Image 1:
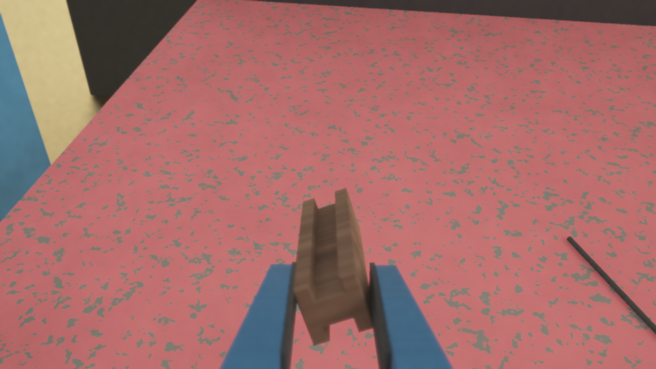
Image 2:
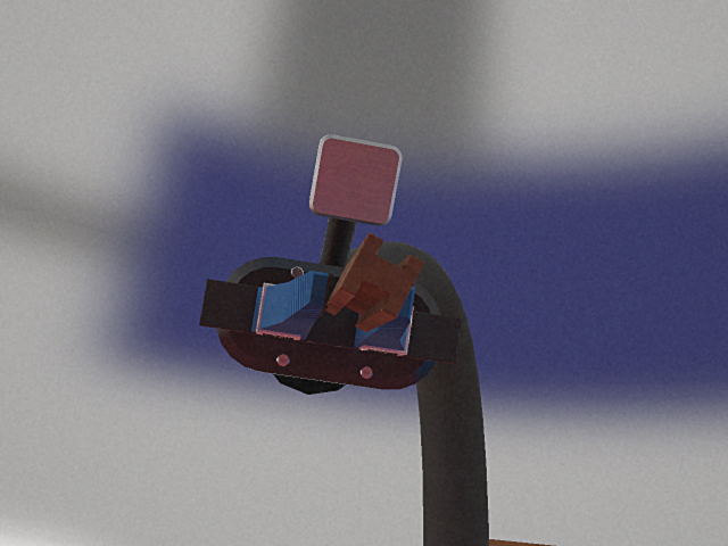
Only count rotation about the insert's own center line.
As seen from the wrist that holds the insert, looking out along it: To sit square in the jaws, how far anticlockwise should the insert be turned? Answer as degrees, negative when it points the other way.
-19
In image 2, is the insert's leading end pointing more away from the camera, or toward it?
toward
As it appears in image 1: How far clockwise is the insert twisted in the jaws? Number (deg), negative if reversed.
-19
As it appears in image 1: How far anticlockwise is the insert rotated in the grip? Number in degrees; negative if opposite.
19
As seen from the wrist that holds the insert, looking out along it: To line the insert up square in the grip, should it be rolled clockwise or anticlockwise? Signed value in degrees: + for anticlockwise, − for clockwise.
-19
